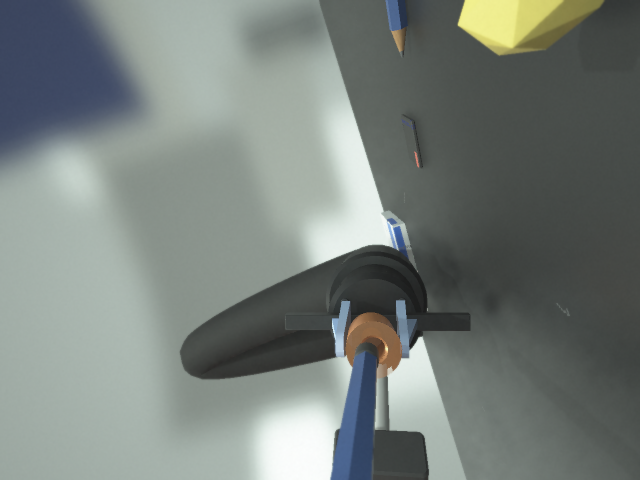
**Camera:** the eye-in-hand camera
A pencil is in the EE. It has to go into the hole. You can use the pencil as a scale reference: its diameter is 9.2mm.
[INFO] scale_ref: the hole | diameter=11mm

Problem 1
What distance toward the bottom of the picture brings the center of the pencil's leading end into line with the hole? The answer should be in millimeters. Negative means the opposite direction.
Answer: +4
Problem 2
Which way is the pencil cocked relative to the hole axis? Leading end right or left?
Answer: Right
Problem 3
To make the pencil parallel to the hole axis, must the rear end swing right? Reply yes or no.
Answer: Yes
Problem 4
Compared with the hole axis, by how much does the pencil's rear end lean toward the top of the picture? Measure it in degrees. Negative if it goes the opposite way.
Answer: -8
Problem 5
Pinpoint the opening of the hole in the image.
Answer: [373, 349]
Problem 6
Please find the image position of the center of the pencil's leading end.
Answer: [367, 352]
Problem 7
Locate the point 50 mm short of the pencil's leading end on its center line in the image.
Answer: [358, 427]
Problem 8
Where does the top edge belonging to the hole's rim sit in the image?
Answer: [373, 337]
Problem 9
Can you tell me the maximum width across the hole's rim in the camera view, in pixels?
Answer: 25 px
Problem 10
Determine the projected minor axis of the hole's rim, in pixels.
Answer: 24 px
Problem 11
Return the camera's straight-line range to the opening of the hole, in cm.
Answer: 17.1 cm
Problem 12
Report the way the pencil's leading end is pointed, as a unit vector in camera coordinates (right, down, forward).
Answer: [0.17, -0.06, 0.98]
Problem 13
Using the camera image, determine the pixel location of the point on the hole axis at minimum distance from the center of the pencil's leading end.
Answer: [376, 364]
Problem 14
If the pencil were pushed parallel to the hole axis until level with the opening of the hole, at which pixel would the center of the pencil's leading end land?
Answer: [366, 340]
